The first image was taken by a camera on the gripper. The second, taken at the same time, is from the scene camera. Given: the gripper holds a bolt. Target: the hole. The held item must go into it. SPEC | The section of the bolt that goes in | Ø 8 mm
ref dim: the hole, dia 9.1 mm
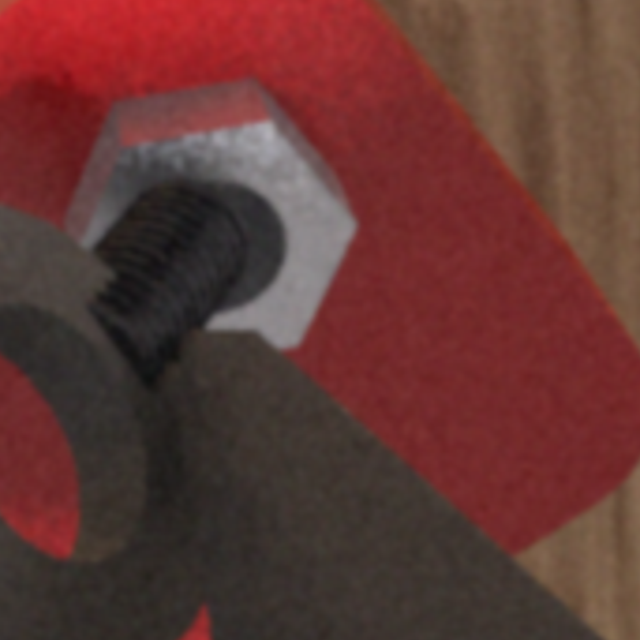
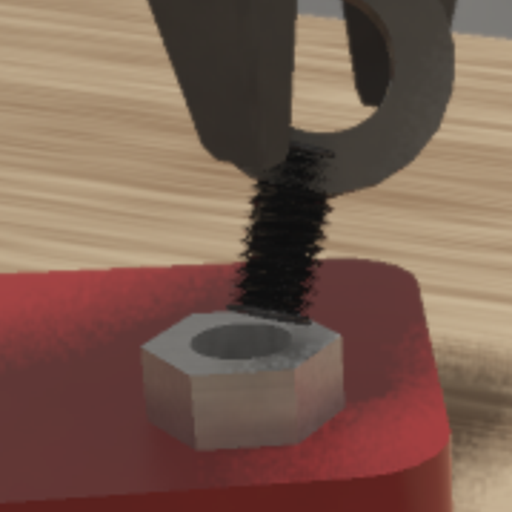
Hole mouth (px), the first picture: (212, 248)
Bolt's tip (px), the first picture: (191, 235)
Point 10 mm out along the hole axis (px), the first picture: (233, 326)
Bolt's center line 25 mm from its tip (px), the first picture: (8, 457)
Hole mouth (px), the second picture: (241, 341)
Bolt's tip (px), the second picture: (268, 318)
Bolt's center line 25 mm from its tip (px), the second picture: (321, 50)
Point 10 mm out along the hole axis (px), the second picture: (234, 237)
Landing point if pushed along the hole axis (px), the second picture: (269, 339)
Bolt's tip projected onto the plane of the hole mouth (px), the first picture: (187, 220)
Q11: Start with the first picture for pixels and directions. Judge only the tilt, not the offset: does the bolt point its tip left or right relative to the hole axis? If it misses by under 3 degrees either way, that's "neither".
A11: Right
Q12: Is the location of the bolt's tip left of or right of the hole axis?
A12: Left
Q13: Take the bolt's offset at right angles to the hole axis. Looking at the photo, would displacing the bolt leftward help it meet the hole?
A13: No
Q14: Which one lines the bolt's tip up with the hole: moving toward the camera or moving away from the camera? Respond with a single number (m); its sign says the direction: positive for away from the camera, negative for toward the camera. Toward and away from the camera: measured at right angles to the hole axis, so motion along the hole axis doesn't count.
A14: +0.002
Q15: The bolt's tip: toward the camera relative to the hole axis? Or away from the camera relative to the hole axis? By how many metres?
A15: Toward, 0.002 m
